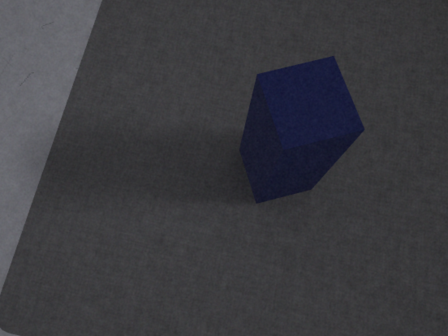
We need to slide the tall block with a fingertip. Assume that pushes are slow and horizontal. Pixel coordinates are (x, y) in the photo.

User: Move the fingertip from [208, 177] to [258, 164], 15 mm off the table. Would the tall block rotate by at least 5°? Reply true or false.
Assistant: false

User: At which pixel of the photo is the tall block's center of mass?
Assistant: [288, 141]

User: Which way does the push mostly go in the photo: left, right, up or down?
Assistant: right
